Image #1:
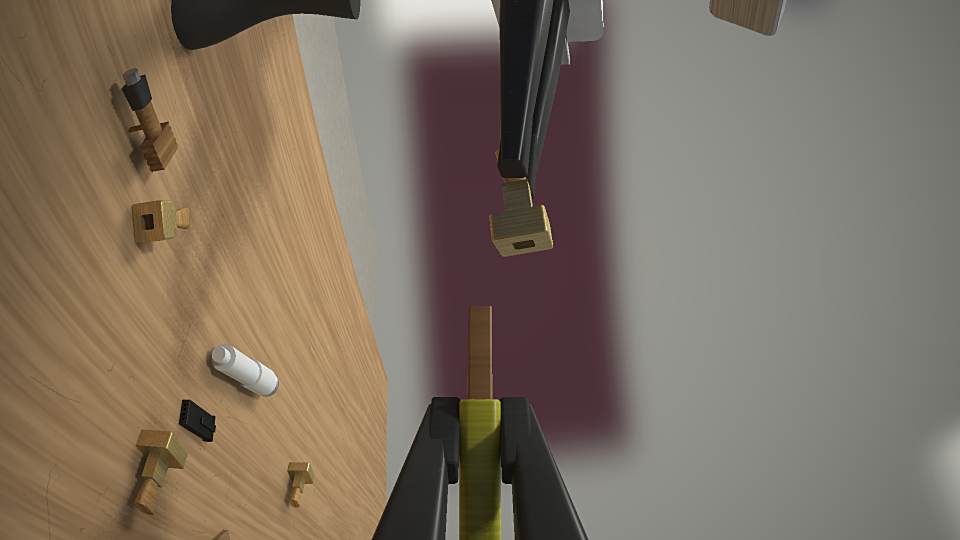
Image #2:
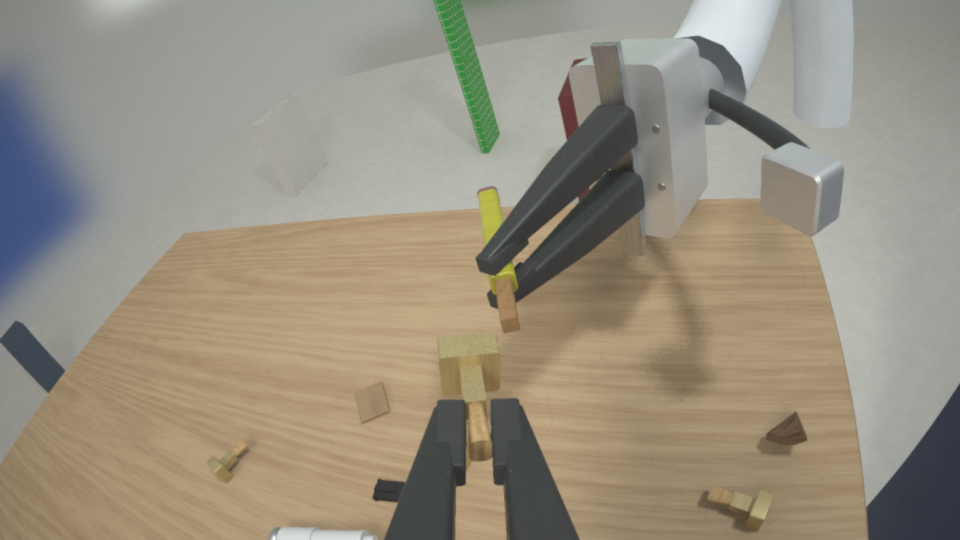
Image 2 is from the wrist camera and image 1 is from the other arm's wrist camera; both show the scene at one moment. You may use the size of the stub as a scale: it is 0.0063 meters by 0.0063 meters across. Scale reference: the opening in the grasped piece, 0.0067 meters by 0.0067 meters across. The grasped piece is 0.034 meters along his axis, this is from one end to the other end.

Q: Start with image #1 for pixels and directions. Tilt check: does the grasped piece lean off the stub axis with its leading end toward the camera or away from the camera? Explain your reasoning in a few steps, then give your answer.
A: Leading end at [523, 244]
20 mm back along its center line: [516, 187]
If it were straight, that would be at [521, 188]
The difference has a component of 1.3 px toward the camera
At about 1.48 px/mm, that's 1.3 / 1.48 = 0.9 mm
Its rear end leans asin(0.9 / 20) = 3° that way, so its leading end points away from the camera
=> Away
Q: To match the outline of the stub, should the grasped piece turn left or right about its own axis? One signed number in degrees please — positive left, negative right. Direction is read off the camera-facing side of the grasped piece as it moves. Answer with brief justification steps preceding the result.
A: Across its leading end, its midline runs from [497, 249] to [551, 240]
Matched to the stub, that would run from [496, 247] to [551, 242]
So it's rolled about 14° left
=> -14
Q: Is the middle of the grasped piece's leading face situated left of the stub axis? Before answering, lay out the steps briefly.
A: Leading end at [523, 244], stub at [479, 309]
Gap along the axis ≈ 24.2 mm
Pushed straight on, it lands at [526, 320]
Its miss has a component of 46.0 px right
Scale that way ≈ 3.53 px/mm
Offset = 46.0 / 3.53 = 13.0 mm
=> No
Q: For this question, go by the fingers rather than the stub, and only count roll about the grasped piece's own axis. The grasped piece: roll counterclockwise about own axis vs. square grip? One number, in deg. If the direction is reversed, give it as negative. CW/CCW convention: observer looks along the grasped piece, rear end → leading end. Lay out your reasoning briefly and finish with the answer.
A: Across its leading end, its midline runs from [497, 249] to [551, 240]
Square in the fingers, that would run from [497, 249] to [551, 240]
So it's rolled about 0°
=> 0
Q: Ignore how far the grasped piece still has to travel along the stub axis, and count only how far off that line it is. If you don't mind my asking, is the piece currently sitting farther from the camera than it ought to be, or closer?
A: farther
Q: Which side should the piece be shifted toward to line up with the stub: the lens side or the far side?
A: the lens side
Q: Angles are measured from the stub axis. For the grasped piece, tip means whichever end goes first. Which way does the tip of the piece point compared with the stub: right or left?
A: Right
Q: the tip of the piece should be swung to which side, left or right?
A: left
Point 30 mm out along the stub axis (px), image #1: [479, 209]
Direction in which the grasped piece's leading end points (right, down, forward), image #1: [0.10, 0.95, -0.30]
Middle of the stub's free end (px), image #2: [510, 325]
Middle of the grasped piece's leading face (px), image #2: [467, 353]
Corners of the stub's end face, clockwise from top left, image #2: [499, 320], [517, 316], [521, 329], [503, 333]
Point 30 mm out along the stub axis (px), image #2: [520, 388]
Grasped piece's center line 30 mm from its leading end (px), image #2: [479, 438]
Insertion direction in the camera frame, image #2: [-0.06, -0.55, 0.83]
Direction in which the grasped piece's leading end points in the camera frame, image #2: [-0.12, -0.62, 0.78]
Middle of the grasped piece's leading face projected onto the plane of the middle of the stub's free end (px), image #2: [464, 304]
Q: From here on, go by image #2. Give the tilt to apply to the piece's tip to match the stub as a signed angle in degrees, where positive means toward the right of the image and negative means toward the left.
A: +3°
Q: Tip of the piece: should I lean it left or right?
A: Right.
